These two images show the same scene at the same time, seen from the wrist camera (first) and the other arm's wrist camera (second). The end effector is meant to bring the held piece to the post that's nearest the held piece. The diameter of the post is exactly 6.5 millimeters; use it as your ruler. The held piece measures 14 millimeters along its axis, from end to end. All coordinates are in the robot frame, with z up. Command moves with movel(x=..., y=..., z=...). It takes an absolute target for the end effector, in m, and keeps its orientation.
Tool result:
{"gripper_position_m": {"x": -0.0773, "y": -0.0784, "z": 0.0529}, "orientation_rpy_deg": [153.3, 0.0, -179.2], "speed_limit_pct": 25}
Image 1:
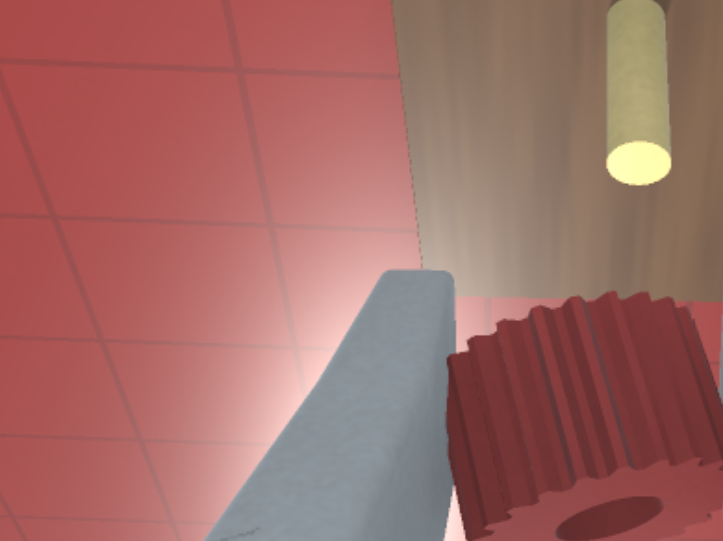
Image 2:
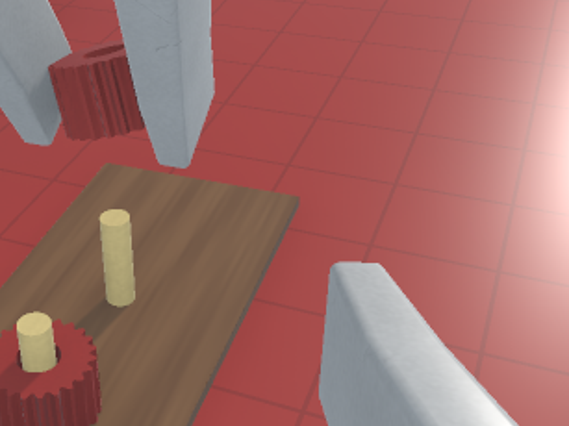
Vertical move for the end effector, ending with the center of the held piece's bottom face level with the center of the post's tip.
movel(x=-0.0773, y=-0.0784, z=0.0247)
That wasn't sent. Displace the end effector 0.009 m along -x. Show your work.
Now at {"x": -0.0773, "y": -0.0784, "z": 0.0529}
Move by {"x": -0.0090, "y": 0.0000, "z": 0.0000}
x: -0.0773 - 0.0090 = -0.0863
y: -0.0784 + 0.0000 = -0.0784
z: 0.0529 + 0.0000 = 0.0529
Answer: movel(x=-0.0863, y=-0.0784, z=0.0529)
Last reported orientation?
[153.3, 0.0, -179.2]
